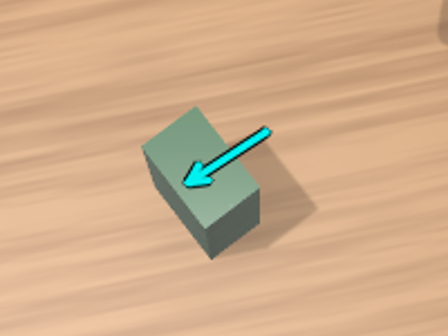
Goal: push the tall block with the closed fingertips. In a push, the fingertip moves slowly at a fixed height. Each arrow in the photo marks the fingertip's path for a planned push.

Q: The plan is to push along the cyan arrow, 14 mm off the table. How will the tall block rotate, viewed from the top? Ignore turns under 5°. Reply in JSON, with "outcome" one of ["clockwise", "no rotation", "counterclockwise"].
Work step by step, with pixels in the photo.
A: The push goes from [266, 131] to [188, 182].
In the photo, it goes mostly left.
The center of mass is at [204, 187]. Projected to the push's height, it's at [205, 197].
The push's line passes above the center of mass.
Pushing left, above the center of mass, turns it counterclockwise.
Answer: {"outcome": "counterclockwise"}
